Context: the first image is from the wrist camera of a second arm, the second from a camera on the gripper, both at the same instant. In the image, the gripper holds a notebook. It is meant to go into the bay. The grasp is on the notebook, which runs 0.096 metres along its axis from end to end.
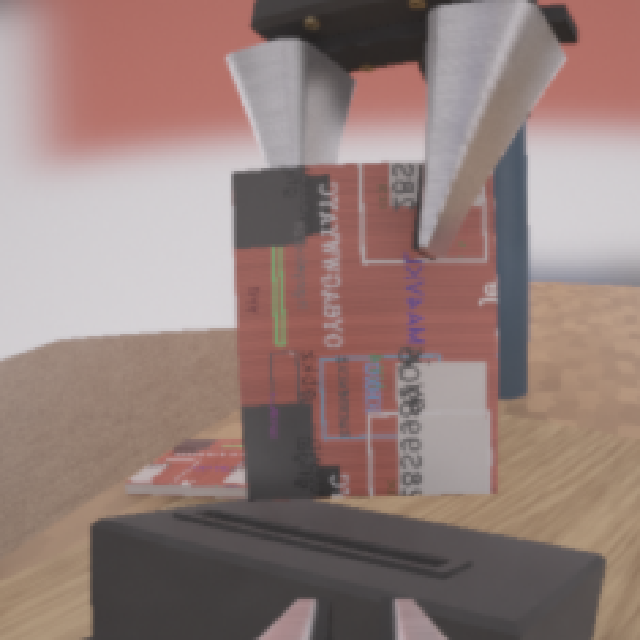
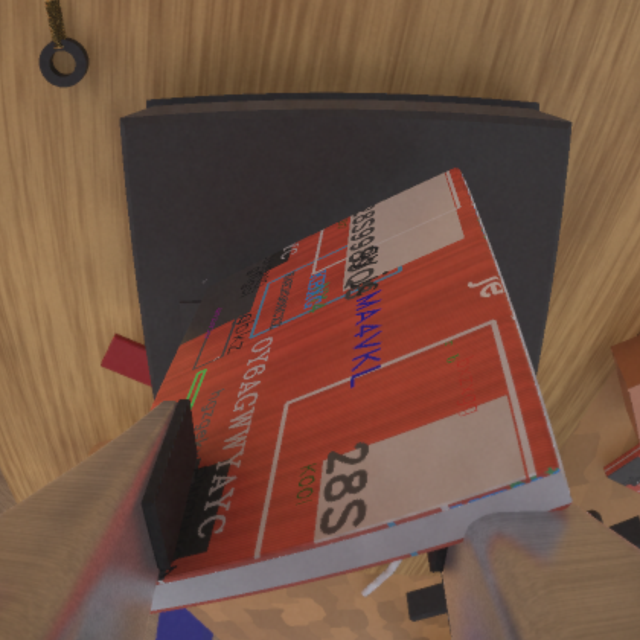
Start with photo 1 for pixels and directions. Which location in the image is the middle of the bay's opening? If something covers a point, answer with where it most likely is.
(310, 534)
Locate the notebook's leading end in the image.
(372, 494)
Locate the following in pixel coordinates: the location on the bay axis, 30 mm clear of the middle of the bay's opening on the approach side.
(320, 418)
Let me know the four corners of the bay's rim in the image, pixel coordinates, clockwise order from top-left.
(192, 513), (215, 509), (451, 559), (435, 566)
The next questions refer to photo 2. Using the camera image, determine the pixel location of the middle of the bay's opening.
(326, 330)
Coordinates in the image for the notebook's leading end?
(330, 241)
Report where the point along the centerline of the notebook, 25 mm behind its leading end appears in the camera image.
(322, 290)
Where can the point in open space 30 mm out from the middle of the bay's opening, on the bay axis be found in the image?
(326, 385)
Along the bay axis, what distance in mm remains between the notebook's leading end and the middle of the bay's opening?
8.5 mm
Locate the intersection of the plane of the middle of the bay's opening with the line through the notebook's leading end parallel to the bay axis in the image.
(330, 231)
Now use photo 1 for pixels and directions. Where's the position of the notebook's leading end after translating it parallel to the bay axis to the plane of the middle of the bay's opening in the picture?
(369, 523)
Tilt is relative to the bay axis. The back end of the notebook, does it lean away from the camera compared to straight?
No
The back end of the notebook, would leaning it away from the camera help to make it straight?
Yes
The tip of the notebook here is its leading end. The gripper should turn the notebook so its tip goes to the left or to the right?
So the tip goes to the left.
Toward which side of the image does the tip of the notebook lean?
Right
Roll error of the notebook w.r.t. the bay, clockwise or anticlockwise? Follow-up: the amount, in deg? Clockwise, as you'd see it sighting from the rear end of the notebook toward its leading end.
29° anticlockwise
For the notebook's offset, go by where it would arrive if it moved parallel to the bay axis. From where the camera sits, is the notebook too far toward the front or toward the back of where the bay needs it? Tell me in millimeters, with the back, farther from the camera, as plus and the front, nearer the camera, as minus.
+24.4 mm
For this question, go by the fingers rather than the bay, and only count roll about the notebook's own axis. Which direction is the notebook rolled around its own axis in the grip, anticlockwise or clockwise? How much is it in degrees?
29° anticlockwise
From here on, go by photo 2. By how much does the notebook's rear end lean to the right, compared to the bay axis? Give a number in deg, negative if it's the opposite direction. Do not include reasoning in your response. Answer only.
-5
